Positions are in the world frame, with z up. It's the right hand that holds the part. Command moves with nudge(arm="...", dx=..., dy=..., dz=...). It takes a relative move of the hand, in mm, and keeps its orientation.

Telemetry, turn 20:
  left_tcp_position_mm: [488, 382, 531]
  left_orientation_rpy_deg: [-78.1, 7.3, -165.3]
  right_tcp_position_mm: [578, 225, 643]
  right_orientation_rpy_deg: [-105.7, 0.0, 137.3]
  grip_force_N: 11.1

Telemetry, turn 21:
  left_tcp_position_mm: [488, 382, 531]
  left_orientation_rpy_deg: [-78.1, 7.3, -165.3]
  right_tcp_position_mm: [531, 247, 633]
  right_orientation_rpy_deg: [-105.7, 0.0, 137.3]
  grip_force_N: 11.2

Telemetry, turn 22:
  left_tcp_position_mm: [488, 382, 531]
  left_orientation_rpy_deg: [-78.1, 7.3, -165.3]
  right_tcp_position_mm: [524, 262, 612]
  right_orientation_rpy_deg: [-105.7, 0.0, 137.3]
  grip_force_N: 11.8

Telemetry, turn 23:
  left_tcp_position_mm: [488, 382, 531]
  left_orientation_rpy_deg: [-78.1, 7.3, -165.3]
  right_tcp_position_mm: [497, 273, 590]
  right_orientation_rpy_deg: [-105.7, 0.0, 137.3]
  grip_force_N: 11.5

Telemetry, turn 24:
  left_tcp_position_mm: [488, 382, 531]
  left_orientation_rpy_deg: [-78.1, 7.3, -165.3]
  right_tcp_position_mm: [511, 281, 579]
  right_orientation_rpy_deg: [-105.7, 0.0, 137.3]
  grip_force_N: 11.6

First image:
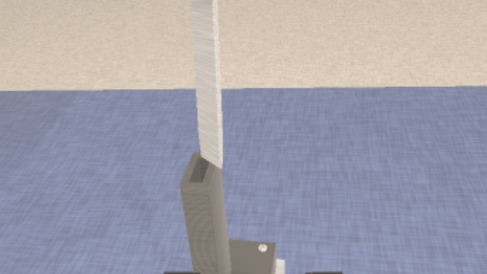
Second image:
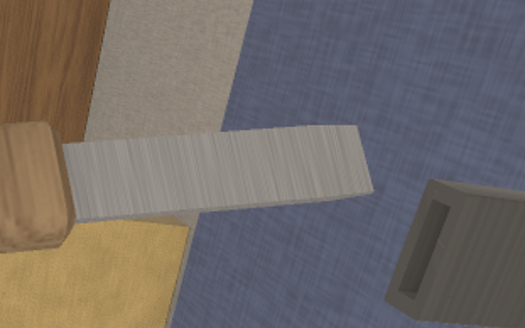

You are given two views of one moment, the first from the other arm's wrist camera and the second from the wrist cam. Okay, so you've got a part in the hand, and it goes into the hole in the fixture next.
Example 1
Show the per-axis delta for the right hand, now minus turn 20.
[-67, 56, -64]
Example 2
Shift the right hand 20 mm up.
nudge(arm="right", dx=0, dy=0, dz=20)
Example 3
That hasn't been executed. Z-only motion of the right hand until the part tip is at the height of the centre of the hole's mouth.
nudge(arm="right", dx=0, dy=0, dz=-12)
